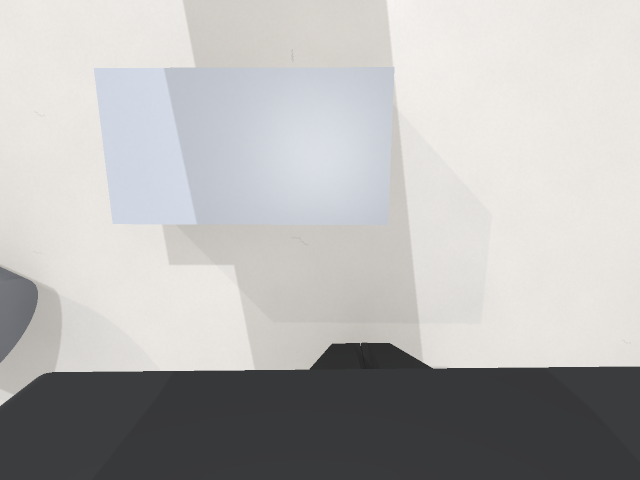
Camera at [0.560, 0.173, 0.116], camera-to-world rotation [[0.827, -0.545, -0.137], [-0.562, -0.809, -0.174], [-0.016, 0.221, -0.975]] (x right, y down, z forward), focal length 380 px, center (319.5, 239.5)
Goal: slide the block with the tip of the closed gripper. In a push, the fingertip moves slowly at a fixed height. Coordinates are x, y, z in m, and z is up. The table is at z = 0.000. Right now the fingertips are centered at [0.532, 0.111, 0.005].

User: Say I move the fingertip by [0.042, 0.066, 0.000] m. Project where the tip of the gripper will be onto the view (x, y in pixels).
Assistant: [357, 113]

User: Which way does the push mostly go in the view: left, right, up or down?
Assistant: up

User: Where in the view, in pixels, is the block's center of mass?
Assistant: [256, 150]

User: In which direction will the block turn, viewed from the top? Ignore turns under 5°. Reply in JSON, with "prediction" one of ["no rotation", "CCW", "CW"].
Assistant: {"prediction": "CCW"}

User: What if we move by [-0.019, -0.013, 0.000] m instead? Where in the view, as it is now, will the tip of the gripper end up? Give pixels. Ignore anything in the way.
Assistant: [333, 421]
